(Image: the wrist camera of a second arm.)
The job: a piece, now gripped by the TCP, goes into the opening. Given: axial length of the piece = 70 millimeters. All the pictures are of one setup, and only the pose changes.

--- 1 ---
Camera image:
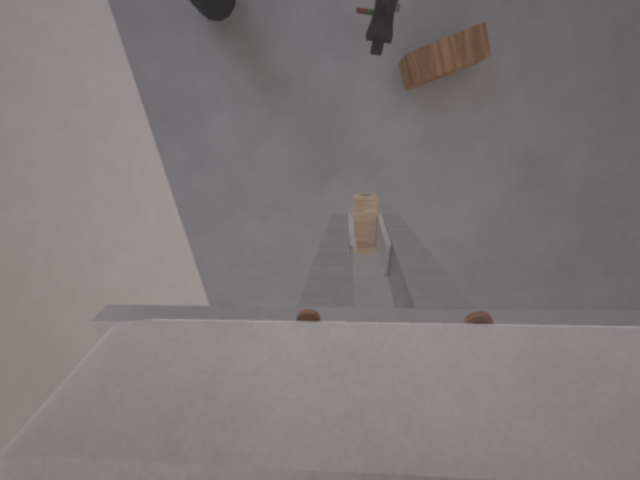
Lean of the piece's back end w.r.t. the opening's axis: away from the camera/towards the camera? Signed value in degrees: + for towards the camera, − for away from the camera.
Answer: -3
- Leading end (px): x=375, y=54
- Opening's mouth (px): x=365, y=194

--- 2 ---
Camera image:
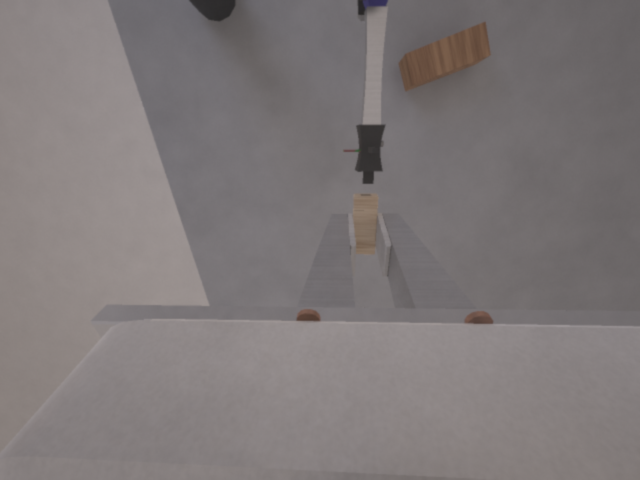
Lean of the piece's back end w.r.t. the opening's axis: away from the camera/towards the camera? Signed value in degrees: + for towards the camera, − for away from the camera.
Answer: 0
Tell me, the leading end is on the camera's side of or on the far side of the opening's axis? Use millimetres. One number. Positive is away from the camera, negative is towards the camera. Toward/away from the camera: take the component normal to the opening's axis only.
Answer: -9
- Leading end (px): x=367, y=183
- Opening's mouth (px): x=365, y=194

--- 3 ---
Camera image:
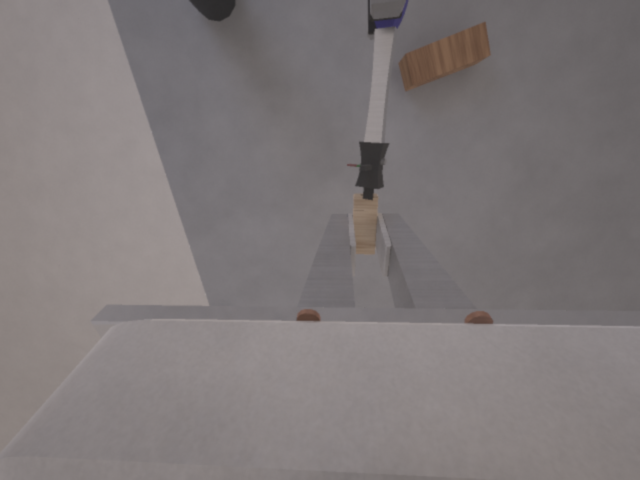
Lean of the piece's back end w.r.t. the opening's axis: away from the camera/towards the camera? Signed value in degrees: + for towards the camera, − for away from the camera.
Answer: 0
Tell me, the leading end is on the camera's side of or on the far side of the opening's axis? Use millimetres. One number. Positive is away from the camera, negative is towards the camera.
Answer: -10
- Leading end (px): x=368, y=199
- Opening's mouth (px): x=365, y=194

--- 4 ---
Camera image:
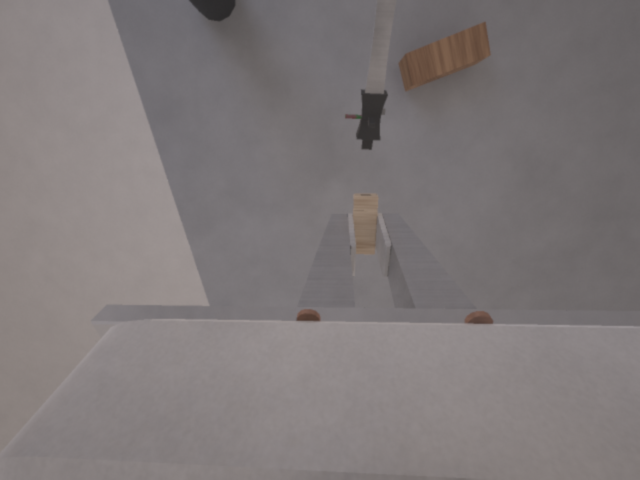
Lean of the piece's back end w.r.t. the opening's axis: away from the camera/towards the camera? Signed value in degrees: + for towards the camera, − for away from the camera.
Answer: 21
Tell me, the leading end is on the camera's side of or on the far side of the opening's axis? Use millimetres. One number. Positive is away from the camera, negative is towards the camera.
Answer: 1
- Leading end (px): x=366, y=149
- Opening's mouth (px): x=365, y=194

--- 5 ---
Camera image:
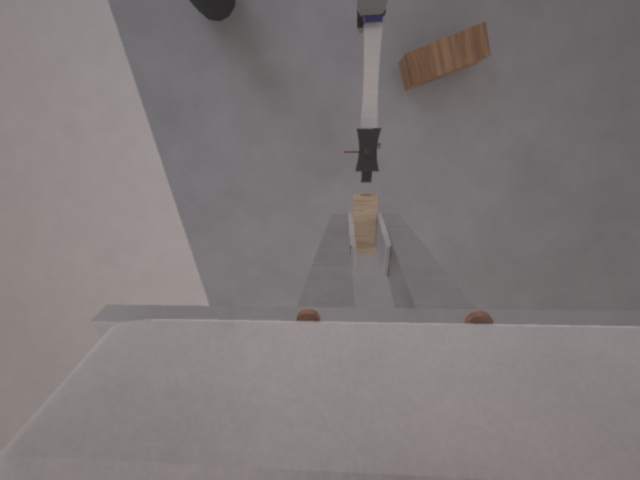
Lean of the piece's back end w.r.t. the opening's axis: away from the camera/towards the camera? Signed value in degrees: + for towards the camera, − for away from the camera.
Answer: 0
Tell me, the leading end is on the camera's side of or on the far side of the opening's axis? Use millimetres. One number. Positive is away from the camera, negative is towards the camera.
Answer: 0
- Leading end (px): x=366, y=182
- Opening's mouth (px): x=365, y=194

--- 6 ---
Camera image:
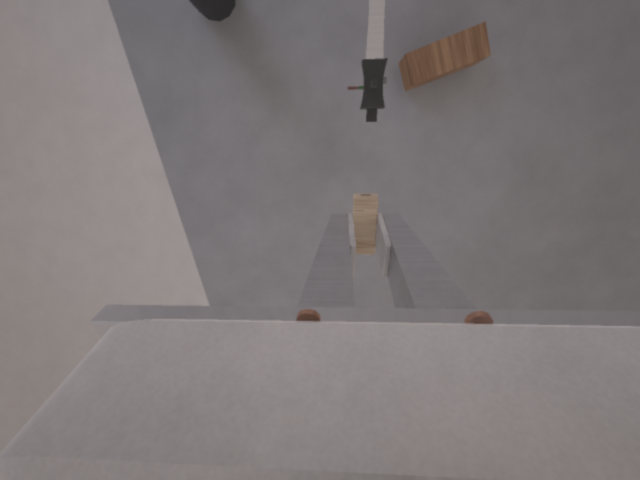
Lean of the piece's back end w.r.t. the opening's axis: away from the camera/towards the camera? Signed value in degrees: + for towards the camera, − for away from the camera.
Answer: 0
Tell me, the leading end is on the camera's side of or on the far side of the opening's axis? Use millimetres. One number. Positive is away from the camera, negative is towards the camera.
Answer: 3
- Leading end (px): x=371, y=122
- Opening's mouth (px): x=365, y=194

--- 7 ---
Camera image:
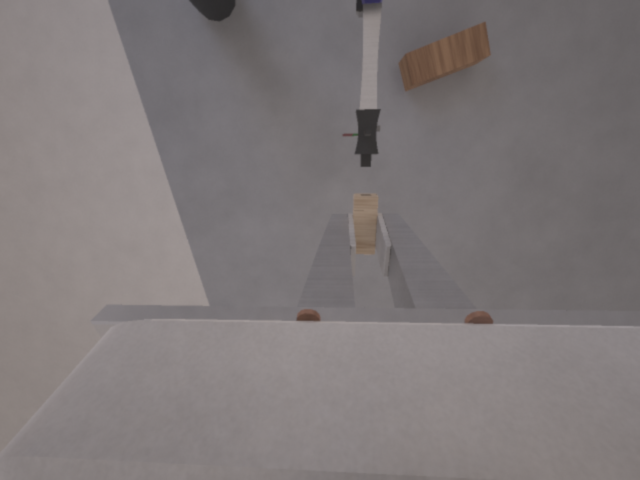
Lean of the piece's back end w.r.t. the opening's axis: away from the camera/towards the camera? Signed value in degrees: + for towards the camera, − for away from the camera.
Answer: -4
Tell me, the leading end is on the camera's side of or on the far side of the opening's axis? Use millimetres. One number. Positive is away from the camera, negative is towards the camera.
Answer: -1
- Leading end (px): x=365, y=166
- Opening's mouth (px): x=365, y=194

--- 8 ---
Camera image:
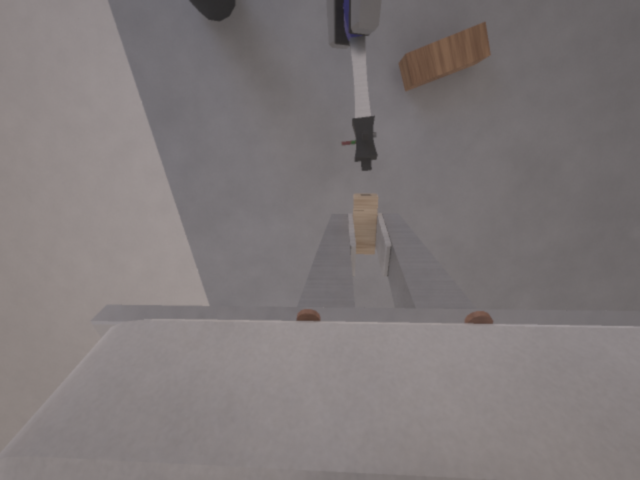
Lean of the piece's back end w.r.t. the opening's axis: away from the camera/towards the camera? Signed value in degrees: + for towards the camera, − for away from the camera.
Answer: -20
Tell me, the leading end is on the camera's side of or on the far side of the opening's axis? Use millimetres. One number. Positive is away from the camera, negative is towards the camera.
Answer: 1
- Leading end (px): x=366, y=170
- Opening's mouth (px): x=365, y=194
